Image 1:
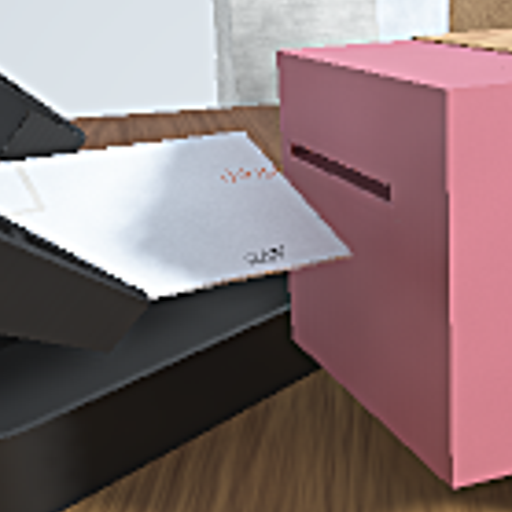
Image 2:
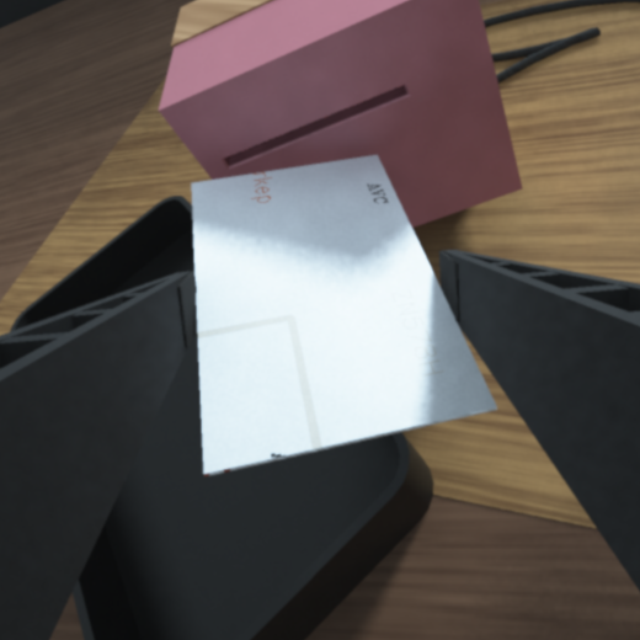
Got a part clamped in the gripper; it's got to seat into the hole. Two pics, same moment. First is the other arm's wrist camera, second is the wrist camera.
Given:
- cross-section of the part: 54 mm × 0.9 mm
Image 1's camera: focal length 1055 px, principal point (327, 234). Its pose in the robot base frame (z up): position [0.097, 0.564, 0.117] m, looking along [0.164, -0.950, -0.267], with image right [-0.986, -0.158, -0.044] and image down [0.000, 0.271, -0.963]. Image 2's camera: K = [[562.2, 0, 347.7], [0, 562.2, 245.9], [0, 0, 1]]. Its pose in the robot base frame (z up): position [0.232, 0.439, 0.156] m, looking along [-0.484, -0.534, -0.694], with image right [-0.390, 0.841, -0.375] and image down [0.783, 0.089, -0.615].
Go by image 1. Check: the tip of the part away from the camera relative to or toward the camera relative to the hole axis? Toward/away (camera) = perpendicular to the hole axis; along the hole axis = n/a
Away
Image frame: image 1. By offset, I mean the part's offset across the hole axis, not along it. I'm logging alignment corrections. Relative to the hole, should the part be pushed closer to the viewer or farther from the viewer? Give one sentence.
It should be pushed closer to the viewer.
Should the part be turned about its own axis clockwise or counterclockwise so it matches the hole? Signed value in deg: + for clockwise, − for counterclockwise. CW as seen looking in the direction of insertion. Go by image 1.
-21
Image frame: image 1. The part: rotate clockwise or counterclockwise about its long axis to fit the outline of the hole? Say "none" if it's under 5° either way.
Counterclockwise
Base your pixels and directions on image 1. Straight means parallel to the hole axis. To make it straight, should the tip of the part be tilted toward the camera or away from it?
The tip should be tilted 8° toward the camera.
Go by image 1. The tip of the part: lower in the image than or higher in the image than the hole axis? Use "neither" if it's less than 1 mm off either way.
Lower
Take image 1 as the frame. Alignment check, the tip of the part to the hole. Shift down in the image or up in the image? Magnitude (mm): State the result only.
3 mm up
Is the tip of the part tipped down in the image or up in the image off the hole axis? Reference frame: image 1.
Up
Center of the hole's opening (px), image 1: (335, 170)
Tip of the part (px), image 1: (293, 188)
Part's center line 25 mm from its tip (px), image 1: (191, 206)
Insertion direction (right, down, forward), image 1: [0.93, -0.14, 0.35]
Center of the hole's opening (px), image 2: (313, 128)
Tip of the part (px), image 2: (286, 169)
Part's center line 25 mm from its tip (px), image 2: (300, 224)
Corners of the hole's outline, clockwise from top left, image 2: (223, 159), (404, 85), (408, 95), (229, 167)
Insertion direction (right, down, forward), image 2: [-0.10, -0.72, 0.69]
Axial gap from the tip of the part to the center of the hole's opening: 6 mm
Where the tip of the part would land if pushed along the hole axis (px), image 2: (286, 157)
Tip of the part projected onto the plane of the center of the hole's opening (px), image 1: (317, 185)
